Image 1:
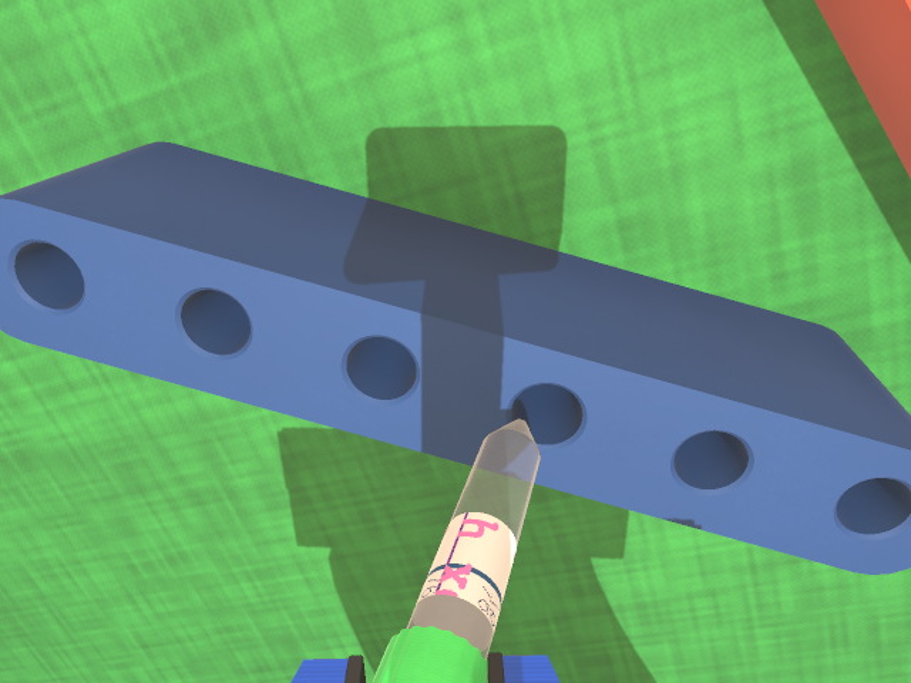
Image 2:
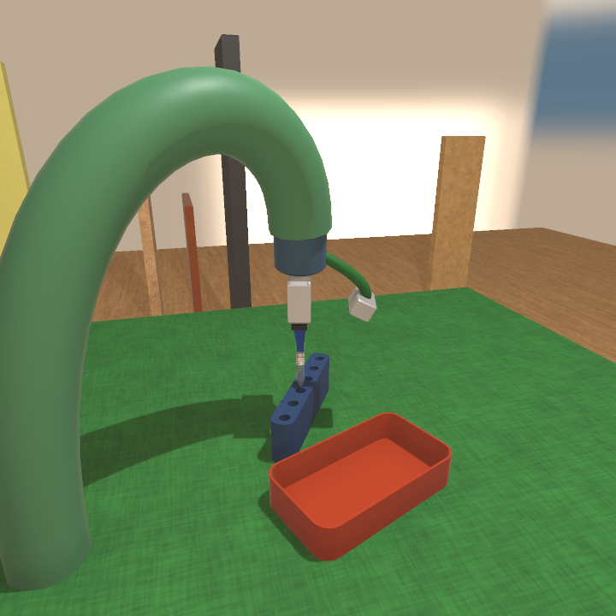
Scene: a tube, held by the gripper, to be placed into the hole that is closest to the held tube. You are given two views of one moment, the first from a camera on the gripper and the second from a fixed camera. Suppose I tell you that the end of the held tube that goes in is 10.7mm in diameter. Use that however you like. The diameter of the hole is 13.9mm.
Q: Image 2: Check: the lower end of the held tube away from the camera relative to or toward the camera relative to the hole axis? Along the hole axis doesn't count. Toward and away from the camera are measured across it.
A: Away
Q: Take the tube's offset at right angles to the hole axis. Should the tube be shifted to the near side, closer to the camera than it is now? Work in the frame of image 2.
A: Yes
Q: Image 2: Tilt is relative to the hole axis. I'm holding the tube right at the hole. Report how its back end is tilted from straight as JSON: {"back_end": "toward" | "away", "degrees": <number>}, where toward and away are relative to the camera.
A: {"back_end": "away", "degrees": 8.7}
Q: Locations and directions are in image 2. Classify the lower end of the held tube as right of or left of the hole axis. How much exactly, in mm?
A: Right, 0.2 mm
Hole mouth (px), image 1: [546, 417]
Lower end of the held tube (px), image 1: [520, 425]
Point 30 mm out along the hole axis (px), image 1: [546, 523]
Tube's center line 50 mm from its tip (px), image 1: [447, 640]
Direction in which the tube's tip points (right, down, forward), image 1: [0.27, -0.44, 0.86]
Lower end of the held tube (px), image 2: [300, 386]
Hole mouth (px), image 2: [300, 390]
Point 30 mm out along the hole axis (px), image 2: [300, 370]
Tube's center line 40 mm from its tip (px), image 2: [300, 357]
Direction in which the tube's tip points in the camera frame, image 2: [0.00, 0.98, 0.22]
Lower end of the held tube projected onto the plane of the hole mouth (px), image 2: [300, 388]
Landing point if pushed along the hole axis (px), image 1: [520, 416]
